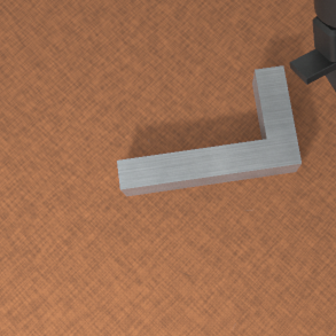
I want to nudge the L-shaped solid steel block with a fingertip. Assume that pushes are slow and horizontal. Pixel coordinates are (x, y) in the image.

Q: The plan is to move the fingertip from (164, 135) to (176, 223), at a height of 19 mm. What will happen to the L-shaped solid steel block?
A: It slides, and turns counterclockwise by about 35° (seen from above).
